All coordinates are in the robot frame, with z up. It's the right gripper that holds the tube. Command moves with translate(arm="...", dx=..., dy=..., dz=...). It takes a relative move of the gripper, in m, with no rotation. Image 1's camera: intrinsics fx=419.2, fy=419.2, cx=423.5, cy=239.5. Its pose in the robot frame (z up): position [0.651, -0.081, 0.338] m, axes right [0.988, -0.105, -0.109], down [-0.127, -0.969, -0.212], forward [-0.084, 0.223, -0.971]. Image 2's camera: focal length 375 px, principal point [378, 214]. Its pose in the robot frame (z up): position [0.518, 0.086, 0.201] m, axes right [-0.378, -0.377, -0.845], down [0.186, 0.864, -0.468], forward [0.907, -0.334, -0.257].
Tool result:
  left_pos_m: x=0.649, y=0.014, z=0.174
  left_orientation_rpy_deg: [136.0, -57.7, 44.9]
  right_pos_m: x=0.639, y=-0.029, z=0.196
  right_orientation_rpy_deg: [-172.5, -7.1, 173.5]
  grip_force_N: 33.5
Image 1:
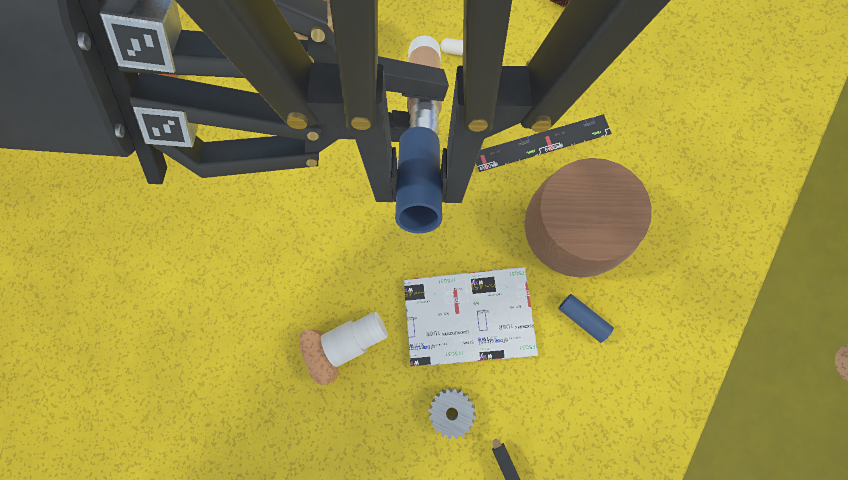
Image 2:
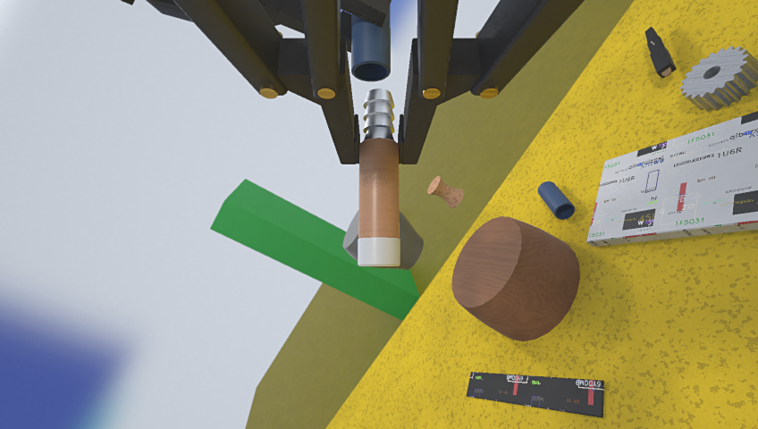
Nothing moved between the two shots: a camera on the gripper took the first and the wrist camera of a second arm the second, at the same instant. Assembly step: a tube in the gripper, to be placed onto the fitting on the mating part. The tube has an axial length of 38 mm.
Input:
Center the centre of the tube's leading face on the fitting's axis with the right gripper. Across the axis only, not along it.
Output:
translate(arm="right", dx=0.001, dy=-0.002, dz=-0.004)
